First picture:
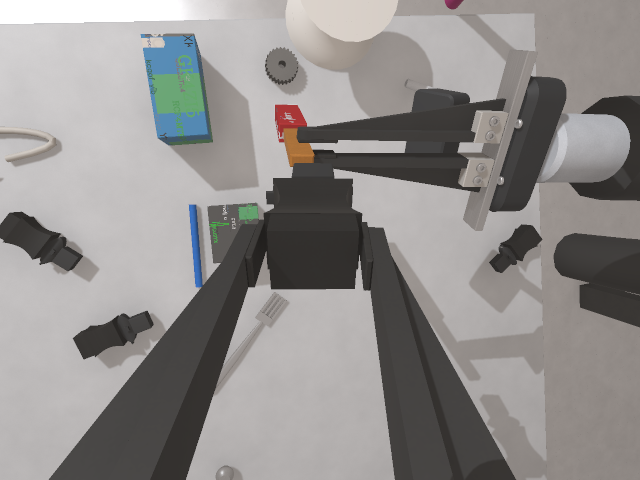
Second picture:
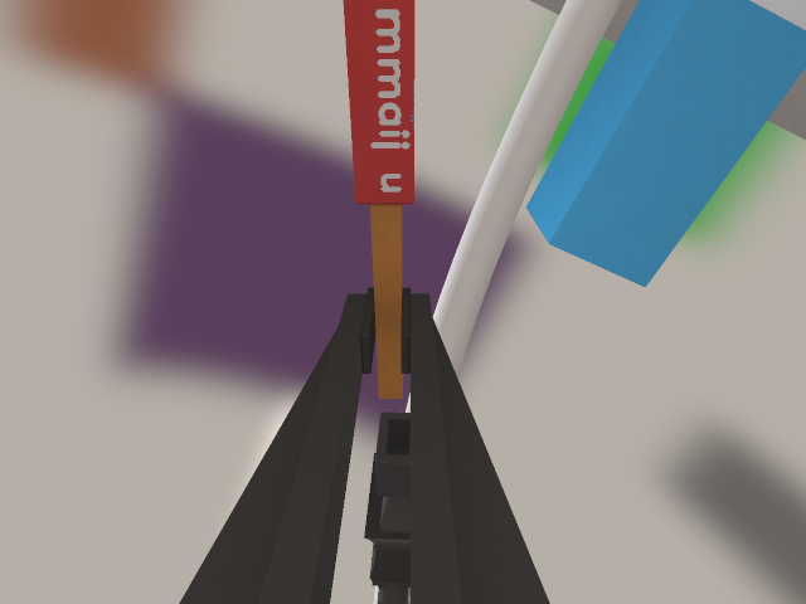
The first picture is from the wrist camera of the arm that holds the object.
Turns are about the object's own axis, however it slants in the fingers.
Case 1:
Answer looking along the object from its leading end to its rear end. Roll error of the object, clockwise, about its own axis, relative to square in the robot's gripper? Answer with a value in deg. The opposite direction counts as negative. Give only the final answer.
0
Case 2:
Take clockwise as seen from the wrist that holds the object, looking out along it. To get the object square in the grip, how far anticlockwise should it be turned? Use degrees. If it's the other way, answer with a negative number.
0
